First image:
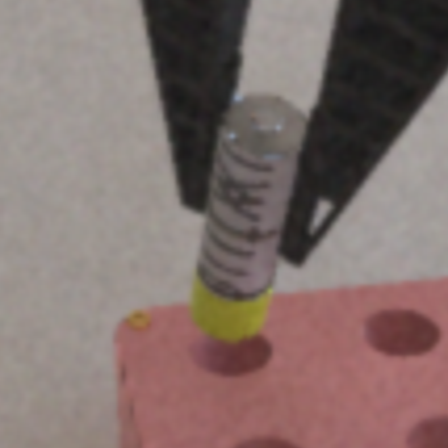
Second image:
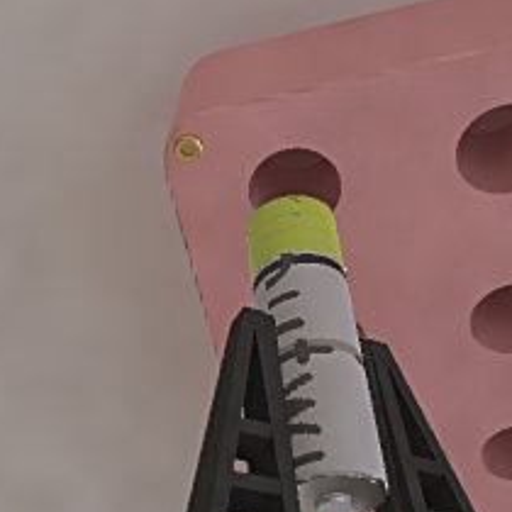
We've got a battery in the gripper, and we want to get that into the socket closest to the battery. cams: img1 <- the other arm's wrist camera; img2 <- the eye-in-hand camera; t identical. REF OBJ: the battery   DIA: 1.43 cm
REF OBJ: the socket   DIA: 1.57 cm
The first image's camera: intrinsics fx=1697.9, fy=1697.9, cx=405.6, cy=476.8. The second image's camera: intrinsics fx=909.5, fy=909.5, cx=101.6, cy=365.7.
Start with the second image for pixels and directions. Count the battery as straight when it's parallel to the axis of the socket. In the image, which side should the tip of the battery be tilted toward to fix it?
Right

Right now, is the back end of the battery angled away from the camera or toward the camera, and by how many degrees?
Away from the camera, 16.0 degrees

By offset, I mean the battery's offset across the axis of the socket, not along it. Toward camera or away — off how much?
1.2 mm away from the camera.

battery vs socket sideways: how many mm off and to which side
0.7 mm, left

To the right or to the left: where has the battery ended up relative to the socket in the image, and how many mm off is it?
To the left, 0.7 mm
